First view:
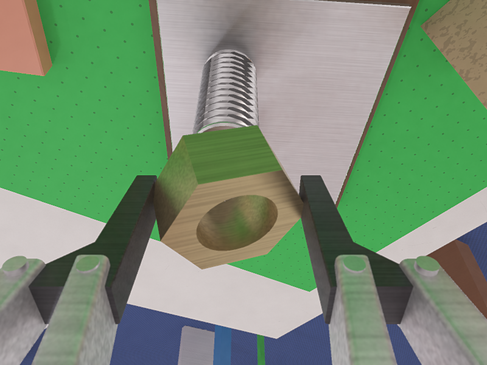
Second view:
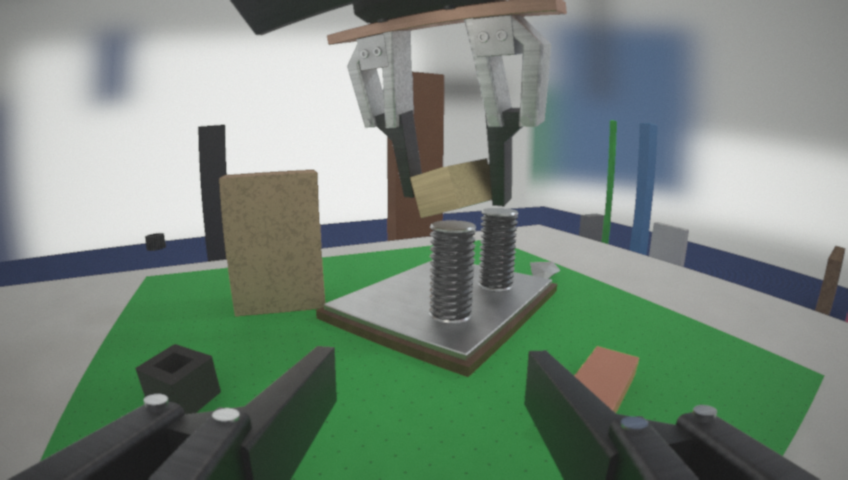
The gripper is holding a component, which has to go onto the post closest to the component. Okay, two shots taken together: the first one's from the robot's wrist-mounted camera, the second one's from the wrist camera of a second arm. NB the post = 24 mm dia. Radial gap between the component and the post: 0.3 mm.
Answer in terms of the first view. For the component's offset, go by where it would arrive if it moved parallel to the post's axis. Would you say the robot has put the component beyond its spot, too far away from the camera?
Yes
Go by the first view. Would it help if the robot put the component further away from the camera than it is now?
No
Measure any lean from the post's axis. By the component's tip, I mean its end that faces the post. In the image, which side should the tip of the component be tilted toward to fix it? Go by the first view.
Right
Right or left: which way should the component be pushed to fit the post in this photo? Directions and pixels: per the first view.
It should be pushed to the right.
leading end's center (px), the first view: [219, 177]
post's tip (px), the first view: [225, 151]
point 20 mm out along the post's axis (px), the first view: [223, 196]
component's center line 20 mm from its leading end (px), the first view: [237, 223]
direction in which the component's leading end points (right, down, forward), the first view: [-0.30, -0.68, 0.66]
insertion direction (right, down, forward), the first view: [0.00, -0.72, 0.69]
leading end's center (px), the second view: [459, 207]
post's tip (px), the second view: [453, 224]
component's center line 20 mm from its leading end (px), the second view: [449, 169]
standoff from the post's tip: 8.4 mm
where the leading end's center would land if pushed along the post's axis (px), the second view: [459, 223]
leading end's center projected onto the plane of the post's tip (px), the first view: [221, 159]
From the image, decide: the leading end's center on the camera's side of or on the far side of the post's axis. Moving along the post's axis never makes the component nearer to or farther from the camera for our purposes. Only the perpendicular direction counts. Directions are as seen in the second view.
far side
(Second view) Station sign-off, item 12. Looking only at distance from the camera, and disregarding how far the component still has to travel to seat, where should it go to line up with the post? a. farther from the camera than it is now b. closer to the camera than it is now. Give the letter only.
b
